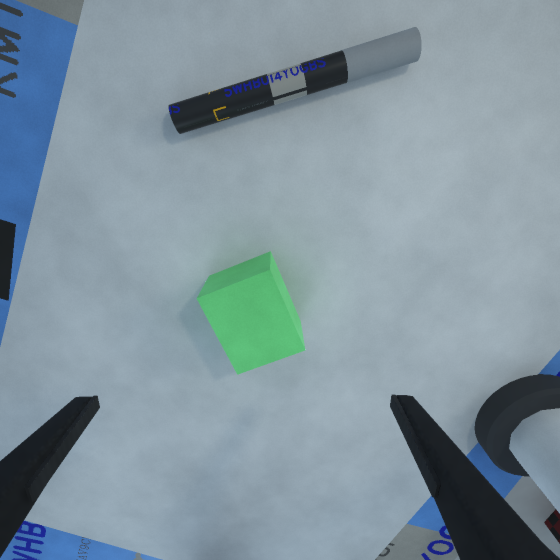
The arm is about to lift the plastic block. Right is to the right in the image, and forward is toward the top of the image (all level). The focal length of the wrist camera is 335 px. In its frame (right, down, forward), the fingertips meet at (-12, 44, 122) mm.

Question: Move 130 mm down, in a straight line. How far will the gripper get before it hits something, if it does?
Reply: About 124 mm

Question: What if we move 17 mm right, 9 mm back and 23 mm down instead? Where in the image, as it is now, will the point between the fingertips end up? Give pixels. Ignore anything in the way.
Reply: (290, 382)

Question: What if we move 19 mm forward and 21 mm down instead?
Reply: (248, 327)

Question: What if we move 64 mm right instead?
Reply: (419, 398)

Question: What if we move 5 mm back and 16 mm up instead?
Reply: (242, 447)

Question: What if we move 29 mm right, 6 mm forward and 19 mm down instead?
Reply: (320, 356)

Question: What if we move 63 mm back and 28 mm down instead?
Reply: (254, 465)

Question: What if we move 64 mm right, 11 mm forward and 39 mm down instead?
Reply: (390, 324)

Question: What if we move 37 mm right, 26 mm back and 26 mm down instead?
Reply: (331, 408)
